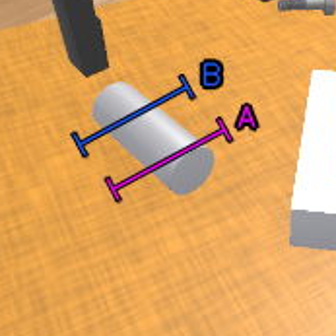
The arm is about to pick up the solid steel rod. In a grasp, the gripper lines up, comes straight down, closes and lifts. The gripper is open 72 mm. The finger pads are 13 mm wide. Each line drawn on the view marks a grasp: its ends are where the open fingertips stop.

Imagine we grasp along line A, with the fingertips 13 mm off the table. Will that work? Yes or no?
Yes
